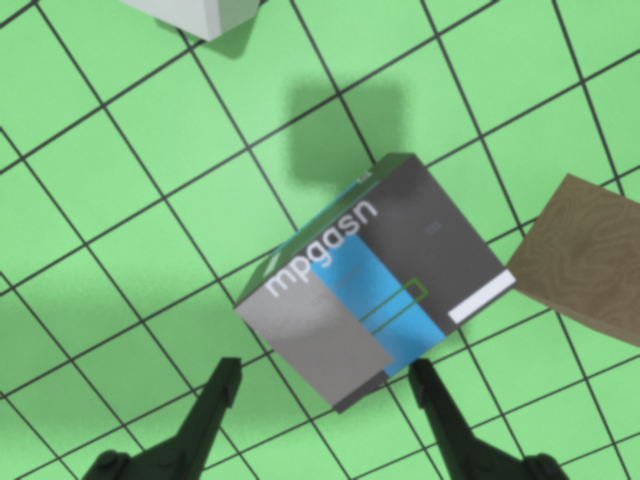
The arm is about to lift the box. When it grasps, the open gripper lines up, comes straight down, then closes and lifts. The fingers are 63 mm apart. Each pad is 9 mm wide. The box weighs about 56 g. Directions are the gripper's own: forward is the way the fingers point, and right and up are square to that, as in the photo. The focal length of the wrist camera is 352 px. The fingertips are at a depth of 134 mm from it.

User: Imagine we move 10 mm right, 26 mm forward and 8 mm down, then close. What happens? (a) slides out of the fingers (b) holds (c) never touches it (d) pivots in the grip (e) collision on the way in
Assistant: a

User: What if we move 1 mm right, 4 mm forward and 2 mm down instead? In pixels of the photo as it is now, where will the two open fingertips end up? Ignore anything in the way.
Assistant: (248, 365) and (409, 366)

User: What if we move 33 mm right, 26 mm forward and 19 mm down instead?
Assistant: (327, 371) and (463, 372)
